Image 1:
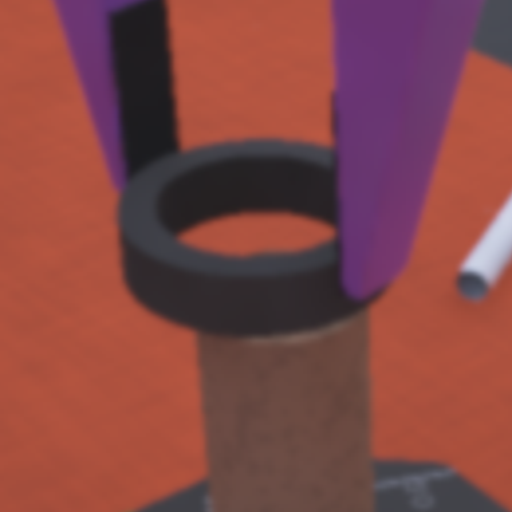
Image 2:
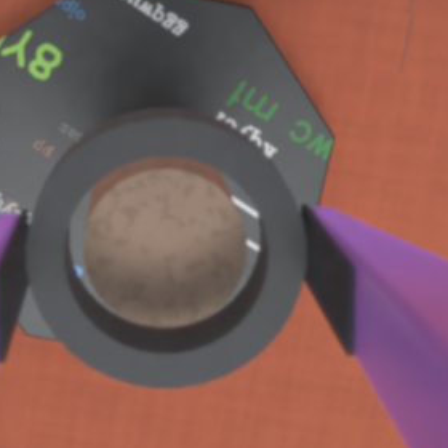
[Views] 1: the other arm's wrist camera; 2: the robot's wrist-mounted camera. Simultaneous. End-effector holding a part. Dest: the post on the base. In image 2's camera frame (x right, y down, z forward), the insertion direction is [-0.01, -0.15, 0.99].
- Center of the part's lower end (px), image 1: [260, 263]
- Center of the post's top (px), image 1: [280, 294]
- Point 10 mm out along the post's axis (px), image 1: [277, 225]
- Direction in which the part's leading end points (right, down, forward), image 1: [-0.01, 0.83, 0.55]
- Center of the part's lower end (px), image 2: [164, 236]
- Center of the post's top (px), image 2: [165, 249]
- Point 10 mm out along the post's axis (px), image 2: [168, 272]
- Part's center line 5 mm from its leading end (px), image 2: [165, 247]
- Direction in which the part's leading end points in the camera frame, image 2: [0.01, -0.16, 0.99]
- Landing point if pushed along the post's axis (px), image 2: [162, 223]
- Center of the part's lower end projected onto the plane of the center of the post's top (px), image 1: [262, 307]

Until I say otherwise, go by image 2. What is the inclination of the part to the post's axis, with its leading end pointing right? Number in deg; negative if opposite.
1

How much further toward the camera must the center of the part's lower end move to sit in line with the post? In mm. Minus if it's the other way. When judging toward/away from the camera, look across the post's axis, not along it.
-3.7

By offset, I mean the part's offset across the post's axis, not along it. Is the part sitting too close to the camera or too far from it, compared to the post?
Too close

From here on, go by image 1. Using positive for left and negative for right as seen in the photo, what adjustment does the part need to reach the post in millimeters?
-2.4 mm
